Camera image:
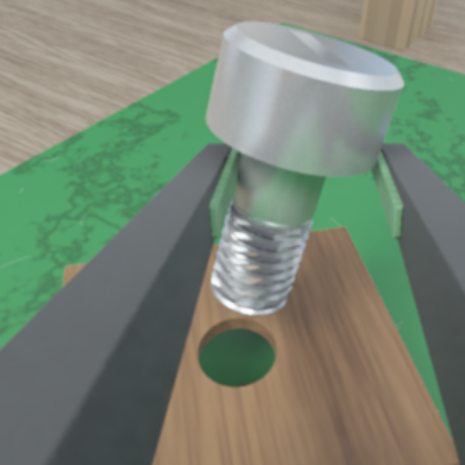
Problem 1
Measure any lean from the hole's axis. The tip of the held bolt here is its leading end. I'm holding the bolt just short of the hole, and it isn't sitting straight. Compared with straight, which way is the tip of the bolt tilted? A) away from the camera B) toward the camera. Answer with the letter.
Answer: B

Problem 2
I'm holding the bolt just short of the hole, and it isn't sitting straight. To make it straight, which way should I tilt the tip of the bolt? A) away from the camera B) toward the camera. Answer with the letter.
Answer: A

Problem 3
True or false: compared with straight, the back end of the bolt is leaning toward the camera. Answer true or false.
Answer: false

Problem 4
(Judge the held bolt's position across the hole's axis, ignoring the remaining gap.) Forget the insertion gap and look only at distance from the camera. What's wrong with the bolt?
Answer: Too far from the camera.

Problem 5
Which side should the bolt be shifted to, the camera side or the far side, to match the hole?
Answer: The camera side, 5 mm.

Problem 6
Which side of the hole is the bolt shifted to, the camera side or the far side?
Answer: The far side, 5 mm.

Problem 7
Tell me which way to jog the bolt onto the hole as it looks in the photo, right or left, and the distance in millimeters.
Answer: Left, 3 millimeters

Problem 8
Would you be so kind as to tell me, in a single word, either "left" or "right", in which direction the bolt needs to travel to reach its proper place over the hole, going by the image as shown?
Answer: left

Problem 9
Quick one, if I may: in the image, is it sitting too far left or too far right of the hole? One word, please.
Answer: right

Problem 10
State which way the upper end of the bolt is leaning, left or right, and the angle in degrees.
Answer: Right, 12 degrees

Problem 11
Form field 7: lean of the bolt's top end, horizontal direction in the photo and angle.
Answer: Right, 12°
